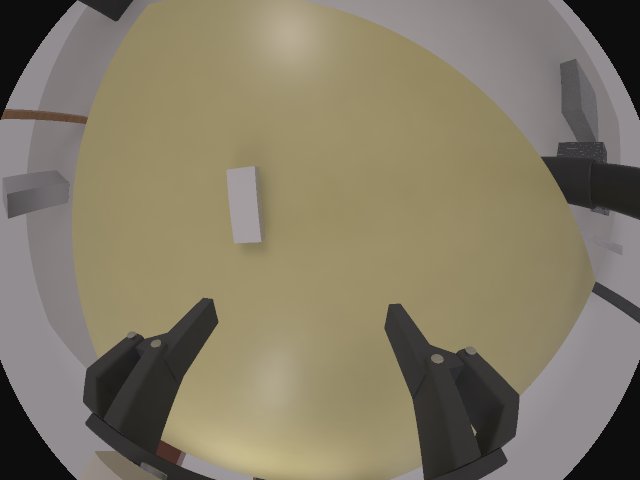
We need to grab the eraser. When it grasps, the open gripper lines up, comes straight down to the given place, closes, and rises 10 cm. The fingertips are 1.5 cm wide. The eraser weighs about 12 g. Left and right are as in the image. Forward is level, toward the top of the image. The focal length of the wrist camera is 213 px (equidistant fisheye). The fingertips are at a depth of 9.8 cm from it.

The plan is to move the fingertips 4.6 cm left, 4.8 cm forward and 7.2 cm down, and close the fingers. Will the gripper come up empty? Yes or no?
No

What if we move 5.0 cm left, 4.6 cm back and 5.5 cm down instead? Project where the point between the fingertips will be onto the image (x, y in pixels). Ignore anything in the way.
[247, 320]

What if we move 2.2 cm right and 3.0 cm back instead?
[339, 359]

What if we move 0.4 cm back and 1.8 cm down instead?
[301, 305]

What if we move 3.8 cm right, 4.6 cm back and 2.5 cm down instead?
[358, 347]

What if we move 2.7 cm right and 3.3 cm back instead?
[349, 362]

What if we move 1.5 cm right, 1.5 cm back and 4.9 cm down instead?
[325, 294]

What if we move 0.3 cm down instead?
[298, 314]

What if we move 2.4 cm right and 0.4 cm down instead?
[346, 313]
